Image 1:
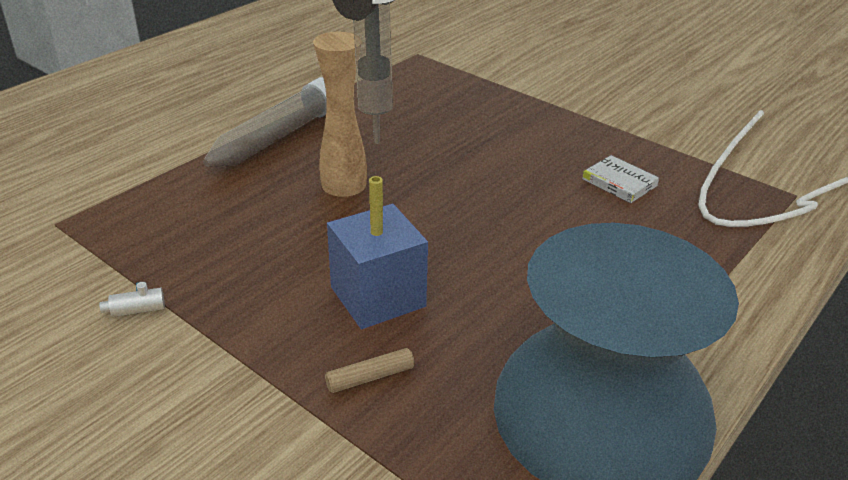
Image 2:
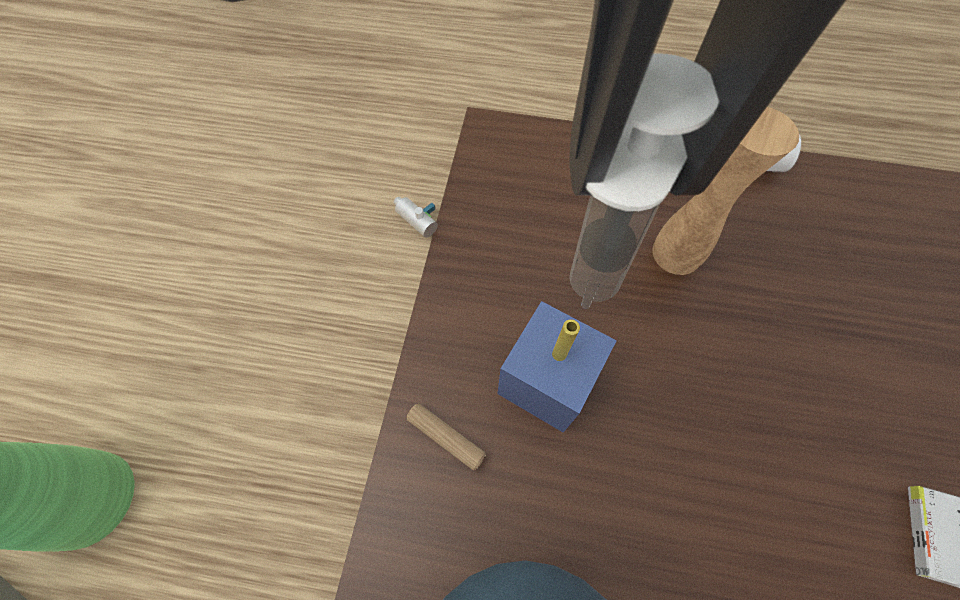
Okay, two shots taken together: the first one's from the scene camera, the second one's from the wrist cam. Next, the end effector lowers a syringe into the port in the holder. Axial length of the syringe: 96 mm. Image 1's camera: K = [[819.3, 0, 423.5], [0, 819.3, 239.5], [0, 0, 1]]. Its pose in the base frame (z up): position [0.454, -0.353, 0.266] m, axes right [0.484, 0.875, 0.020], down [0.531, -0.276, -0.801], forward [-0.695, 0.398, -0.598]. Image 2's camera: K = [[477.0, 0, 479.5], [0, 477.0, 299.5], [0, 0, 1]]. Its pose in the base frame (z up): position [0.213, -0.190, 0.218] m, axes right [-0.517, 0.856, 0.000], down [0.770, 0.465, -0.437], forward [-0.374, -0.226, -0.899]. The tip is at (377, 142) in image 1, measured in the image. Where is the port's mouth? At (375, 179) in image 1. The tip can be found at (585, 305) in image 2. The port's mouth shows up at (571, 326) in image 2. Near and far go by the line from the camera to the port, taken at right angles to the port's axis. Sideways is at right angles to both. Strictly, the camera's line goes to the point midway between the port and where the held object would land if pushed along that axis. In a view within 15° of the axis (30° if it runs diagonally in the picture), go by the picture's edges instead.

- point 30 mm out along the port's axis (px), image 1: (374, 128)
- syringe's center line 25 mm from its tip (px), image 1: (375, 98)
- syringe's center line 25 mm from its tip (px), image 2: (597, 272)
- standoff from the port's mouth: 21.7 mm
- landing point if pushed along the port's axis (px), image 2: (575, 327)
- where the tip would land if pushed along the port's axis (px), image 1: (377, 178)

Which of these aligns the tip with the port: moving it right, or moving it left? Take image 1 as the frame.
left

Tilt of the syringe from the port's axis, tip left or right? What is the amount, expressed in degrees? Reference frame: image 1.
1° right
